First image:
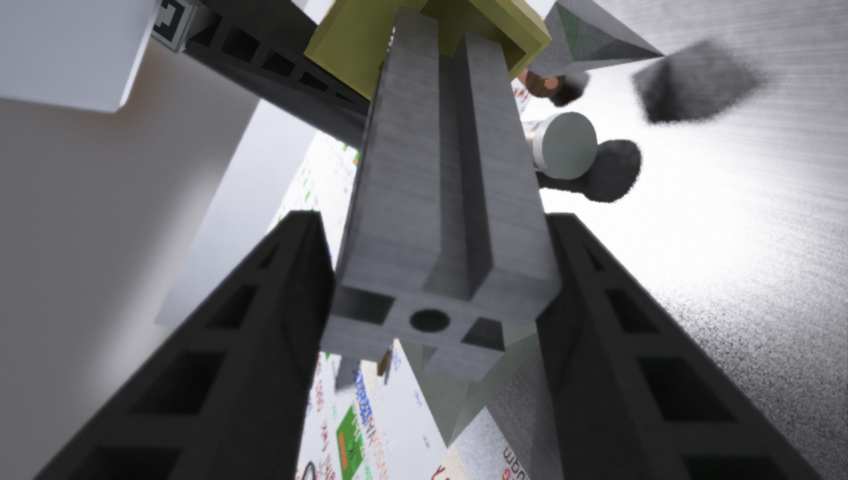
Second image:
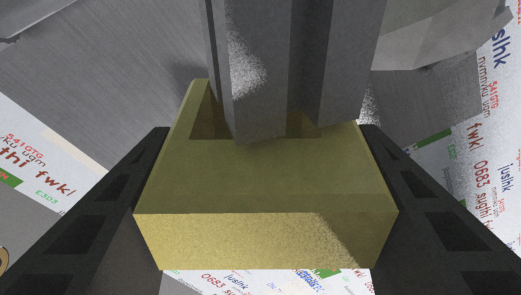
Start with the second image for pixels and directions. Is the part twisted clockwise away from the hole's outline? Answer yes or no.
No
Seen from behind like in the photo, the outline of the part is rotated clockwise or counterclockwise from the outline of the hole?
counterclockwise
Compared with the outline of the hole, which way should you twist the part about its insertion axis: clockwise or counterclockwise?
Twist it clockwise.
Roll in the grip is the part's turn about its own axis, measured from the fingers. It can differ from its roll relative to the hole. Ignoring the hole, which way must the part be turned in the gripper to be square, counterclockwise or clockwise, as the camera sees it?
It must be turned counterclockwise in the gripper.
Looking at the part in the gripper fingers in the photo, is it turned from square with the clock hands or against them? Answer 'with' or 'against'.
with
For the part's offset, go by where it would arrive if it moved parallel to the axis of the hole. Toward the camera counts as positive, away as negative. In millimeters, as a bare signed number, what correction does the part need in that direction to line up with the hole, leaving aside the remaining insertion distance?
-2.3
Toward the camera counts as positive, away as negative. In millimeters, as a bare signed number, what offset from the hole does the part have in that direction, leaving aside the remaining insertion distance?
2.3
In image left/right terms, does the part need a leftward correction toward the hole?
Yes
